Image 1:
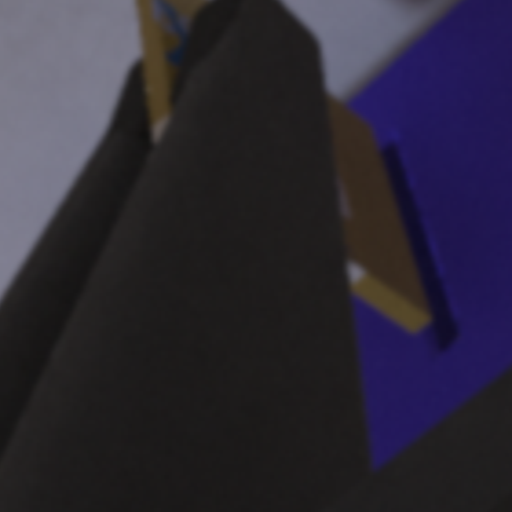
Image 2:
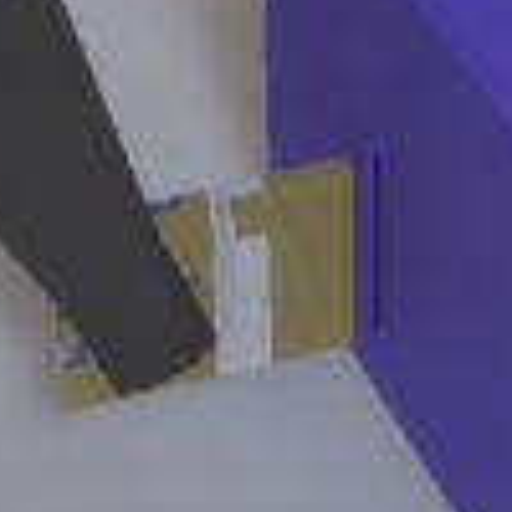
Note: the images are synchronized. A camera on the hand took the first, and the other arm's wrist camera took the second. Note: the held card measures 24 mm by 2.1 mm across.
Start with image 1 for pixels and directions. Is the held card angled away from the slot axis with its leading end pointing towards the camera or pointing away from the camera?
Away
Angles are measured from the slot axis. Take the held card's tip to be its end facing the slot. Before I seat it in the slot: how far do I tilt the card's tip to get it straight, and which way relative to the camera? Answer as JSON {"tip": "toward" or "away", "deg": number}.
{"tip": "toward", "deg": 2}
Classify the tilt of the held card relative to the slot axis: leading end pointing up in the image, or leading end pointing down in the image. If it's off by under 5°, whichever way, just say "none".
none
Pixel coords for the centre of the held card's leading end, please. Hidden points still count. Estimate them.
(392, 222)
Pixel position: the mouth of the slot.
(411, 235)
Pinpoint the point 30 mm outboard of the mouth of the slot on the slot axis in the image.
(172, 88)
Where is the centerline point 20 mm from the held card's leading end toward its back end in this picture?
(247, 115)
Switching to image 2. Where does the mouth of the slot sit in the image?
(373, 244)
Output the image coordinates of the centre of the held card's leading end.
(350, 252)
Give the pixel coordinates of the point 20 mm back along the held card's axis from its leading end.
(165, 296)
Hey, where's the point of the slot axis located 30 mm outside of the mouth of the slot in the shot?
(102, 323)
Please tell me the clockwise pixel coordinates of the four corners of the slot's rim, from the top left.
(368, 146), (378, 160), (378, 338), (369, 324)
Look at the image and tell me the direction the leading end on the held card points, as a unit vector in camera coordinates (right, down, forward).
[0.97, -0.23, 0.11]
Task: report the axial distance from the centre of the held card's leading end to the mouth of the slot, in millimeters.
2.7
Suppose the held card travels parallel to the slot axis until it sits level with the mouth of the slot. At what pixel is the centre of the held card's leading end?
(373, 245)
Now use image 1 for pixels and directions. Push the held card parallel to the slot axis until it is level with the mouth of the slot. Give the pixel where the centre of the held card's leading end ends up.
(411, 234)
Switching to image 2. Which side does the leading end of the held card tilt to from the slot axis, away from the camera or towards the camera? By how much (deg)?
3° towards
